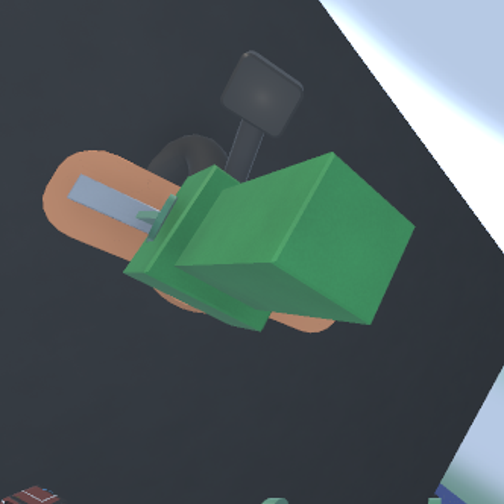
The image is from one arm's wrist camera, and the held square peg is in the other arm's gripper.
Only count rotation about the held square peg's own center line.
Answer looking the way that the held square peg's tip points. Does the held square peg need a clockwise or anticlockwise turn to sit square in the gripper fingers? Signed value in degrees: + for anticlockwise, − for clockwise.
-4
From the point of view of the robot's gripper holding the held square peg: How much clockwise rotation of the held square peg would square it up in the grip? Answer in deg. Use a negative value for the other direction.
4
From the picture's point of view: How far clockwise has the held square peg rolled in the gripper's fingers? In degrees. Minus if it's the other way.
4
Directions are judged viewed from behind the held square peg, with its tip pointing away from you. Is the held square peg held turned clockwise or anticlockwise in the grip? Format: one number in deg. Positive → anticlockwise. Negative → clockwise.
4
